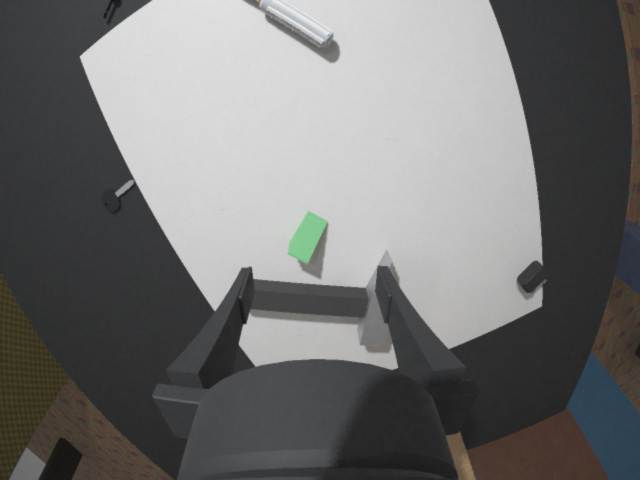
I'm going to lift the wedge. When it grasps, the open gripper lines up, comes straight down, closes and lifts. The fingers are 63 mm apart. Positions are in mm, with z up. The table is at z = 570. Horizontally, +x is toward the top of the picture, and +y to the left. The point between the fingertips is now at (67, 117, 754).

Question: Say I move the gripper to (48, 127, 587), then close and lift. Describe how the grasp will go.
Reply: The fingers miss it, and close on air.
